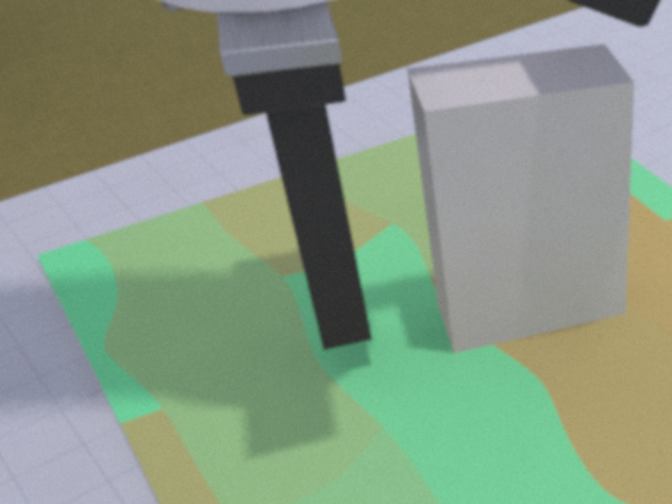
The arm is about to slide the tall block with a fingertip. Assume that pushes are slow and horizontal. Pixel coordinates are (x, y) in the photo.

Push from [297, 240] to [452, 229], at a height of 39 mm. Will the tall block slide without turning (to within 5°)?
Yes
